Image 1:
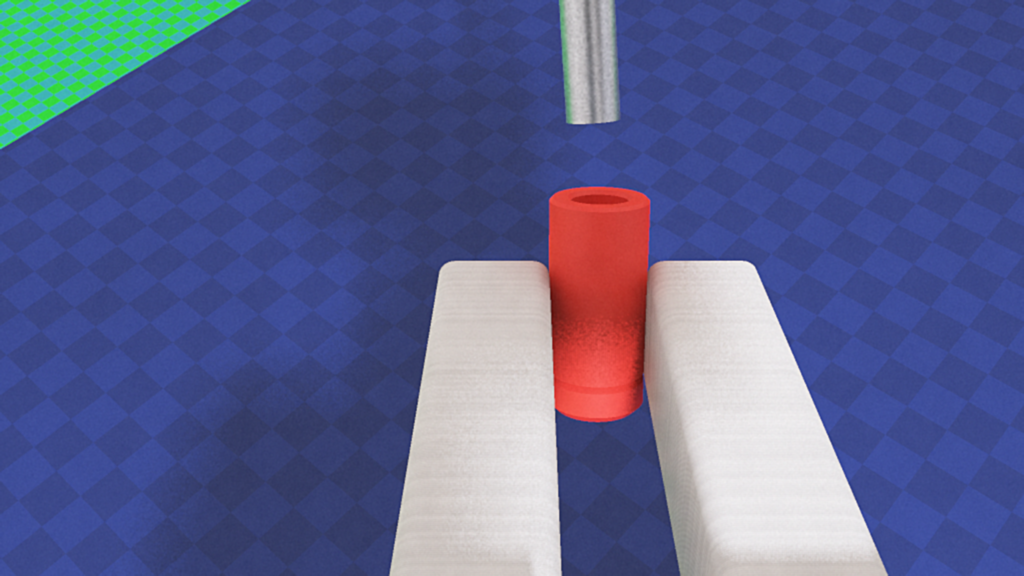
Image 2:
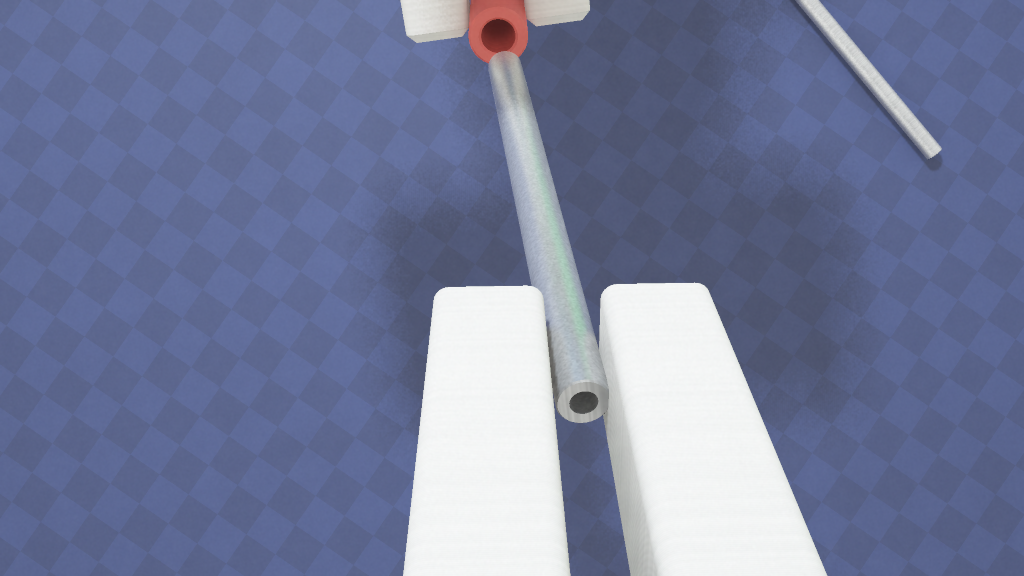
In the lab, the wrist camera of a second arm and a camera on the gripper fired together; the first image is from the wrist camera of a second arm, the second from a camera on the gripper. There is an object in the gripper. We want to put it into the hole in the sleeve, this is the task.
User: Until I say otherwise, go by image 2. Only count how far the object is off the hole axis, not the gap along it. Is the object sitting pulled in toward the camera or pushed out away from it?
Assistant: Pushed out away from the camera, 3.2 mm.
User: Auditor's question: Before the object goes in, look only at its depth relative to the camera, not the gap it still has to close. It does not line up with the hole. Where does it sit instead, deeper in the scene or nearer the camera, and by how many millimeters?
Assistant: Deeper in the scene, 3.2 mm
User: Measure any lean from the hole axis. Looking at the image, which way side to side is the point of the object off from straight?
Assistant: Left
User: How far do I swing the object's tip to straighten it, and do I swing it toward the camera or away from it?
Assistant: 3°, away from the camera
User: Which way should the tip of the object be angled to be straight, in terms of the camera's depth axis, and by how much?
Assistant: Away from the camera, 3°
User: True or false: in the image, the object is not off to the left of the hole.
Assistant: True
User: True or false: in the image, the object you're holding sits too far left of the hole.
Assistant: False
